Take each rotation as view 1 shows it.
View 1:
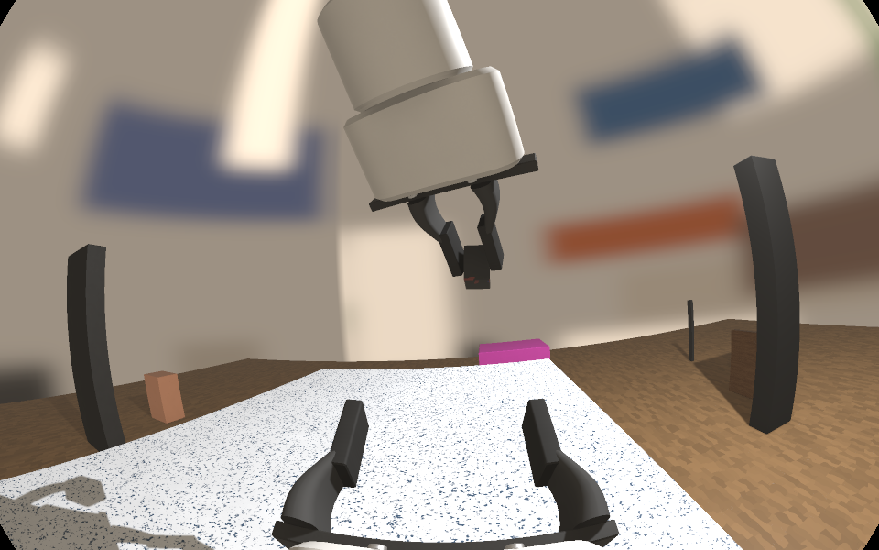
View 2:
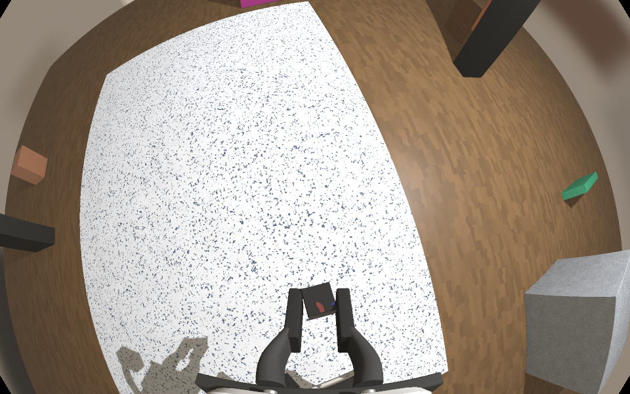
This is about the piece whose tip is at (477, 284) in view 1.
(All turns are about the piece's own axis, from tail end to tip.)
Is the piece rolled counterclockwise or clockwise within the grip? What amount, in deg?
15° clockwise
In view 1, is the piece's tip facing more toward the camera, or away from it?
toward
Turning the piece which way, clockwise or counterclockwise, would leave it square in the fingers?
counterclockwise
